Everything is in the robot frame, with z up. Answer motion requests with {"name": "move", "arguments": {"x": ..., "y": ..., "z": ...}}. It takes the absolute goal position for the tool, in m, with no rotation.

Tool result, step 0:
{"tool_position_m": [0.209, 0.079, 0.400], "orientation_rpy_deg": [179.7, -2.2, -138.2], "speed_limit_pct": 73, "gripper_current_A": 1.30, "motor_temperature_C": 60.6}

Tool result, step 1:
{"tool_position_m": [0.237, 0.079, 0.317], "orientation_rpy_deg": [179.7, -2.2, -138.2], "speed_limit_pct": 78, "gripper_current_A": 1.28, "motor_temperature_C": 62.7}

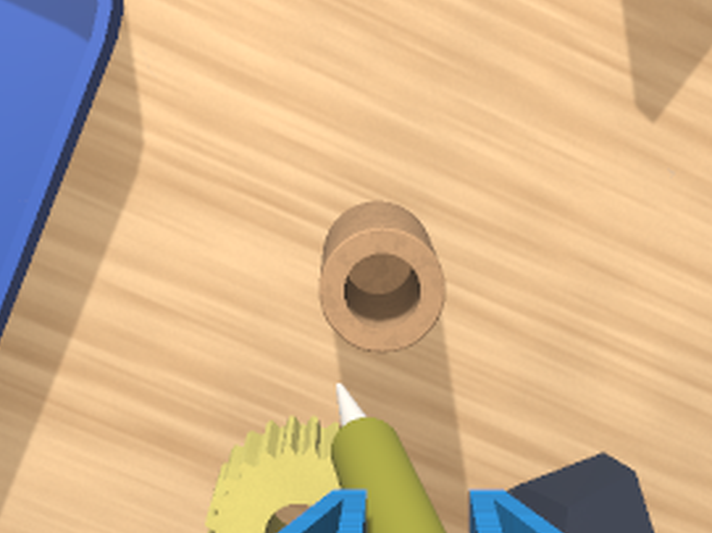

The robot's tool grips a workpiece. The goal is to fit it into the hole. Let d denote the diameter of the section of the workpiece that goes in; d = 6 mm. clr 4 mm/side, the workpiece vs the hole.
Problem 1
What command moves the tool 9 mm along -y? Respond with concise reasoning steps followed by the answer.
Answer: Now at [0.237, 0.079, 0.317]
Move by [0.000, -0.009, 0.000]
x: 0.237 + 0.000 = 0.237
y: 0.079 - 0.009 = 0.070
z: 0.317 + 0.000 = 0.317
Answer: {"name": "move", "arguments": {"x": 0.237, "y": 0.070, "z": 0.317}}
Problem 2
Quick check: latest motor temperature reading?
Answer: 62.7 C
